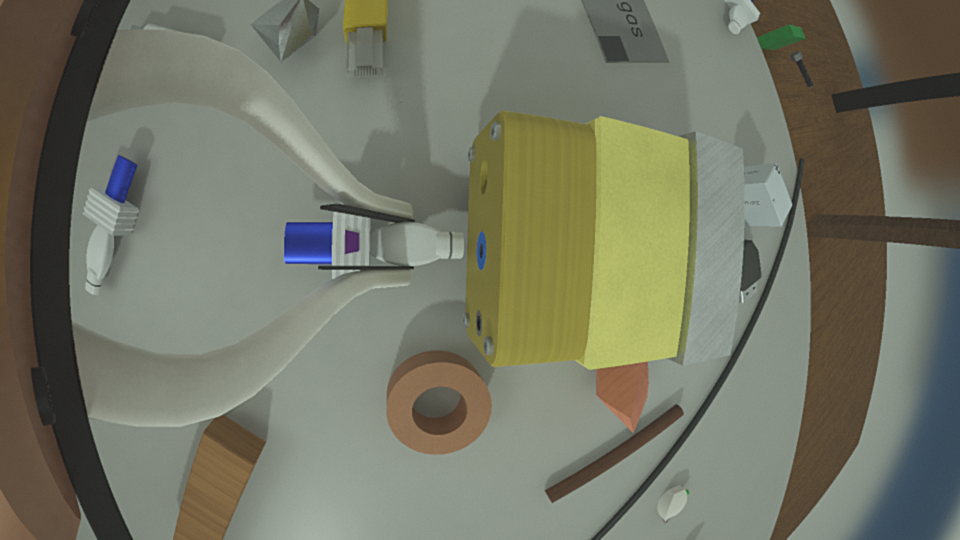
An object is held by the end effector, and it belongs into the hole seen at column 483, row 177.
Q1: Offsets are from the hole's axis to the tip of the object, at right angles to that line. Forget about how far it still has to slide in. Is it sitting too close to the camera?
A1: No
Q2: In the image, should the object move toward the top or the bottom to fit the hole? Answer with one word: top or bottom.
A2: top
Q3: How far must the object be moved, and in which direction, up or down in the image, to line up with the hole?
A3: 19.4 mm up
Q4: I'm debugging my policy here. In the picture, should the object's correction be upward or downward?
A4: Upward
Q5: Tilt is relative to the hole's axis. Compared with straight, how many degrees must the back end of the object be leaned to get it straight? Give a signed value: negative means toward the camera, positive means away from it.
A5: +3°
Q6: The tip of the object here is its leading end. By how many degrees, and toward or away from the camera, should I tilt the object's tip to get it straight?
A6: 3 degrees, toward the camera.
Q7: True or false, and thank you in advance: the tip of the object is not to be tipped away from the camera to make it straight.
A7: True
